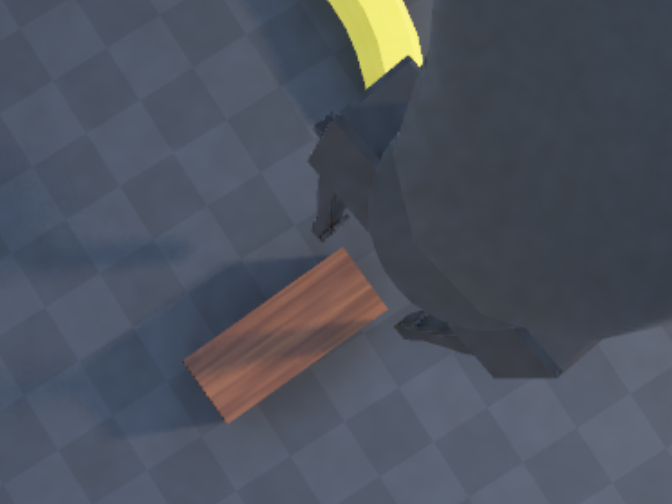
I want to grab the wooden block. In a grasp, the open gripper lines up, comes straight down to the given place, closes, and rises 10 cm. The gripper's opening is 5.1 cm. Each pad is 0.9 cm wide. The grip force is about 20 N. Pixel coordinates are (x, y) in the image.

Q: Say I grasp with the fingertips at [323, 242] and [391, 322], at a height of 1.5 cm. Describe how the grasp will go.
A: It's held firmly, and lifts cleanly.
